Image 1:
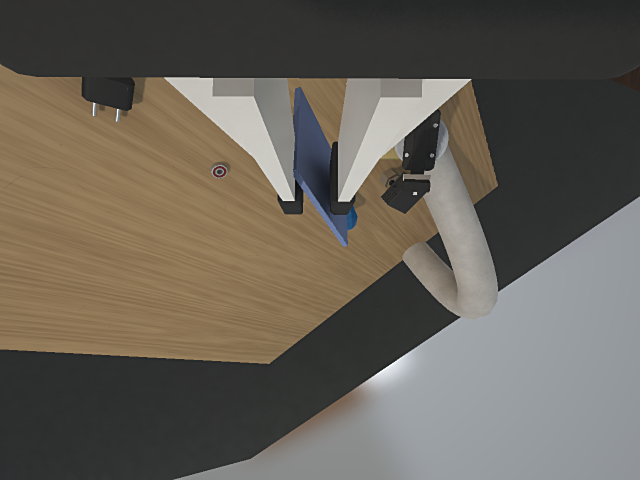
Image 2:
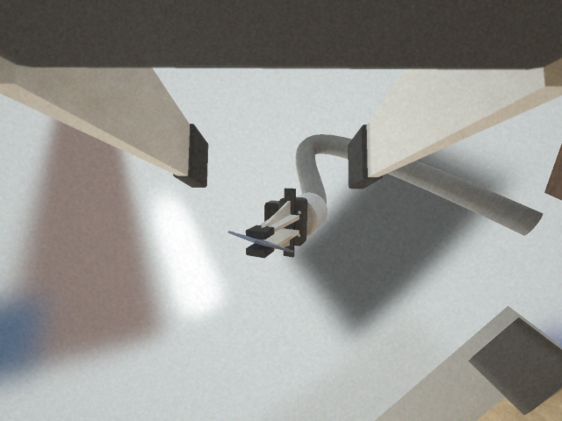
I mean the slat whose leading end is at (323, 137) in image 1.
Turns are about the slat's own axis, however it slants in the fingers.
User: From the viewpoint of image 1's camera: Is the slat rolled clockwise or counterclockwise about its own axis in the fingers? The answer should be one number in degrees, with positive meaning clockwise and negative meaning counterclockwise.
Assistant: -23

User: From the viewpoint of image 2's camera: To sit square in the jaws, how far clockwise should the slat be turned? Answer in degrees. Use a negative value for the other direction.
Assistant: -23

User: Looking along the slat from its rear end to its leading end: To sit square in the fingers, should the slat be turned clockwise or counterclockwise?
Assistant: Clockwise

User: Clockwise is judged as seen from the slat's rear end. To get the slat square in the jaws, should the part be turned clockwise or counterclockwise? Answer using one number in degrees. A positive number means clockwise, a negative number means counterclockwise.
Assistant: 23
